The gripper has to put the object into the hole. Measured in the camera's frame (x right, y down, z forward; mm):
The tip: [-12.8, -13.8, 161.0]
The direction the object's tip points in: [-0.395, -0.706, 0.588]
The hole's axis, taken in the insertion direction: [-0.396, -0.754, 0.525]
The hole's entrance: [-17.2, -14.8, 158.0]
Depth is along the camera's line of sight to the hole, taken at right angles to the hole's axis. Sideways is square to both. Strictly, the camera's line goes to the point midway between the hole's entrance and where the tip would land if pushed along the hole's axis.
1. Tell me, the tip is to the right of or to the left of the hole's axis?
right
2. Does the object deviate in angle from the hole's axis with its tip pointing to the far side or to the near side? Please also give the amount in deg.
far side, 4°
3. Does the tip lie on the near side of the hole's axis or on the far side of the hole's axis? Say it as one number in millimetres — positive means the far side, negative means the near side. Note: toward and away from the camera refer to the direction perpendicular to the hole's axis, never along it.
3.9
